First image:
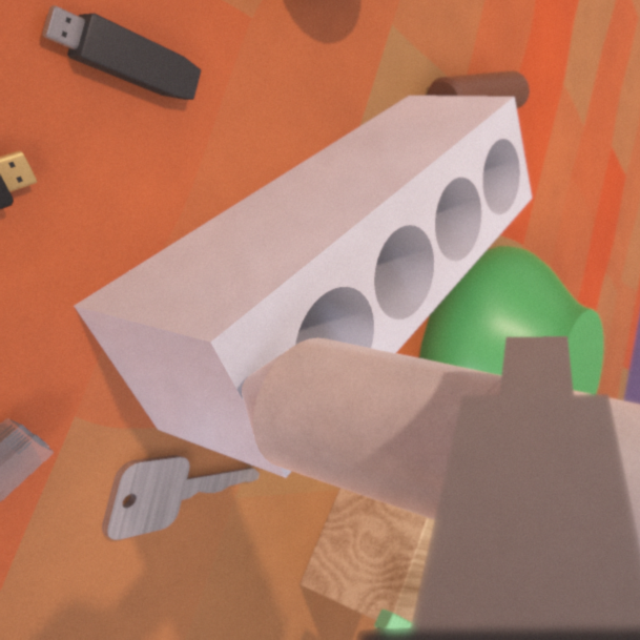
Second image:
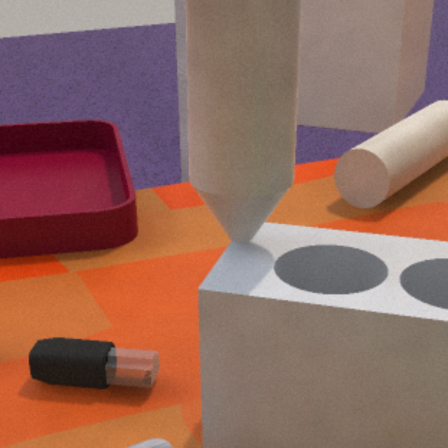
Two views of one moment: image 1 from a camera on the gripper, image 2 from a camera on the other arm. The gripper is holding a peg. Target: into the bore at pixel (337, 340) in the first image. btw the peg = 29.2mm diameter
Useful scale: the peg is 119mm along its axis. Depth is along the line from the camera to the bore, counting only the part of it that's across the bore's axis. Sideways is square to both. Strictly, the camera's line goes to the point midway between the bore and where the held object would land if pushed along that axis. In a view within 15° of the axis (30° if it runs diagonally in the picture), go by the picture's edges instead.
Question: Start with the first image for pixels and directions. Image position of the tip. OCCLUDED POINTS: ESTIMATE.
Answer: [253, 387]
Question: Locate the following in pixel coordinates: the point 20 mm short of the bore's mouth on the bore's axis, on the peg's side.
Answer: [393, 353]
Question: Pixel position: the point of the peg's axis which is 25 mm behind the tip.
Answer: [331, 408]
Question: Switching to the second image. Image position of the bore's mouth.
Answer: [330, 268]
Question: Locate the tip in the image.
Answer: [241, 237]
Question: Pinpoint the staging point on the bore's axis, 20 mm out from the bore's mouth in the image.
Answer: [334, 198]
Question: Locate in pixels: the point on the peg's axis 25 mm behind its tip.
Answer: [241, 152]
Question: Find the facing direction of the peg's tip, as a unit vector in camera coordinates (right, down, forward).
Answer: [-0.01, 0.87, 0.50]
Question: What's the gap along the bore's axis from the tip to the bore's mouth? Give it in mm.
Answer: 1.7 mm
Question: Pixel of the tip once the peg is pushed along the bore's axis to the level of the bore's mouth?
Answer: [241, 242]
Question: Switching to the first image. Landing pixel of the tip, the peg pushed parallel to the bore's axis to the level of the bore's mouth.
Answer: [249, 385]
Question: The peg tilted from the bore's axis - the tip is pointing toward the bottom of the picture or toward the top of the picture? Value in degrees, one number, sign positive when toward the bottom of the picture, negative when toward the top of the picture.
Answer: 1
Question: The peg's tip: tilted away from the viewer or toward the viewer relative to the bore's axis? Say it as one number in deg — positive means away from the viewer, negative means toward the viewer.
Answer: 1
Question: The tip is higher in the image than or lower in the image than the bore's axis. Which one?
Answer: Lower
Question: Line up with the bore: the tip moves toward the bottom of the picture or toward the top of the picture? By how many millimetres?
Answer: 16.6 mm up
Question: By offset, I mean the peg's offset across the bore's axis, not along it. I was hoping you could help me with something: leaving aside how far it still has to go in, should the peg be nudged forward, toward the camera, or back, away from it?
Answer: back
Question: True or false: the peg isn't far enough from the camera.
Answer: True
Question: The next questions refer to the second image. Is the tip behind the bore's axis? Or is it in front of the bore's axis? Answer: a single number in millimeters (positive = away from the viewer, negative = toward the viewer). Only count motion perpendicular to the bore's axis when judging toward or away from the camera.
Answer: 15.6
